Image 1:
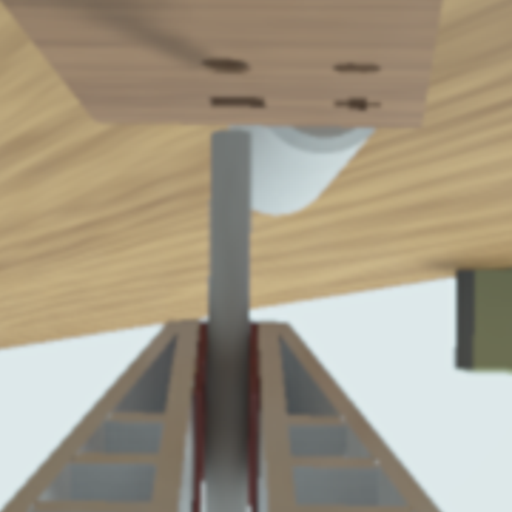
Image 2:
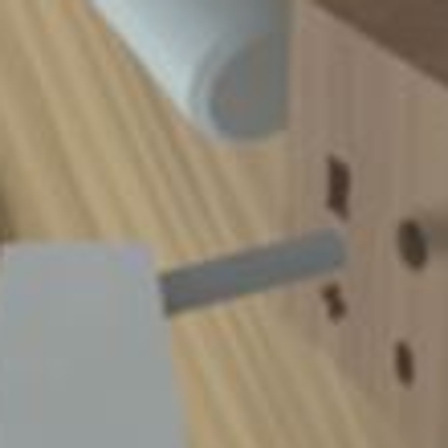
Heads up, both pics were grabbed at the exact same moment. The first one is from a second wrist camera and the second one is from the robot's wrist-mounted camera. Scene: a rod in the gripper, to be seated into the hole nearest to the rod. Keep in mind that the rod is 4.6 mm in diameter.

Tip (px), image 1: [231, 134]
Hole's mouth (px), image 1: [224, 66]
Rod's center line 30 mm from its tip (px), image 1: [227, 408]
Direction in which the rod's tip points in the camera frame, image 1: [0.02, -0.99, 0.16]
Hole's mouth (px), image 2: [410, 245]
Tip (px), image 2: [335, 249]
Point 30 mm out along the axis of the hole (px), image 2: [145, 314]
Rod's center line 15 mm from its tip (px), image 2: [203, 284]
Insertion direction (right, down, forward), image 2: [0.92, -0.21, 0.33]
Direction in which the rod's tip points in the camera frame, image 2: [0.93, -0.22, 0.30]
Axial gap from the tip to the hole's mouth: 6.5 mm
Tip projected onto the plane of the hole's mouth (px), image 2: [390, 235]
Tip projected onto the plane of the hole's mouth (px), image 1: [234, 77]
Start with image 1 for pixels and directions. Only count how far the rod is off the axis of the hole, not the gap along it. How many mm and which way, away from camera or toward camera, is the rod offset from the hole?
3.8 mm away from the camera.
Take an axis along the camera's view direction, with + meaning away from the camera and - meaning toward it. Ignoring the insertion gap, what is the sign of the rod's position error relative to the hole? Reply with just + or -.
+
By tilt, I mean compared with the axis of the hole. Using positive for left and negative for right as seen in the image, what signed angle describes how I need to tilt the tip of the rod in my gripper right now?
-2°
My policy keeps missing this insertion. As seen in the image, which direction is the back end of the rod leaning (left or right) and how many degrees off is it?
Right, 2 degrees
